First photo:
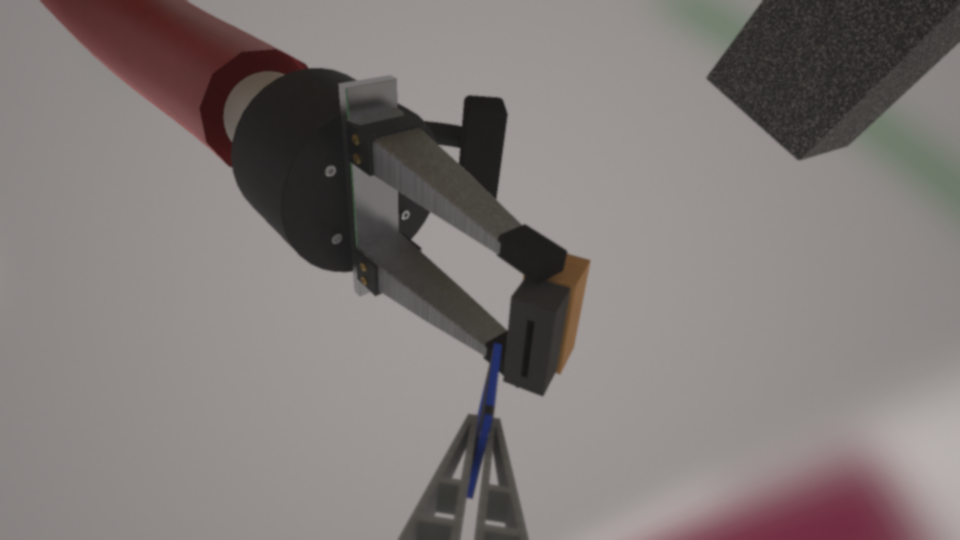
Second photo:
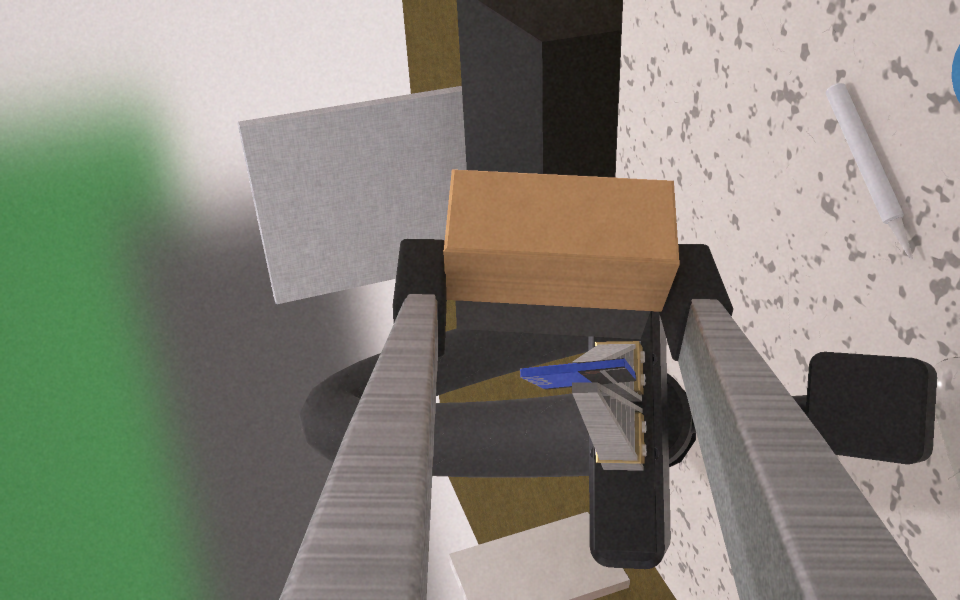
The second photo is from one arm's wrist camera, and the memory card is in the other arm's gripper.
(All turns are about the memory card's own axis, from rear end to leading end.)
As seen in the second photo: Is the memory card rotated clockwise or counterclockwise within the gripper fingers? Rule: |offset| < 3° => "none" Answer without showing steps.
Counterclockwise
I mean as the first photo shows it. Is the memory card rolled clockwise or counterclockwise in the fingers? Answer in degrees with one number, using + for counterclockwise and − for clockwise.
-5
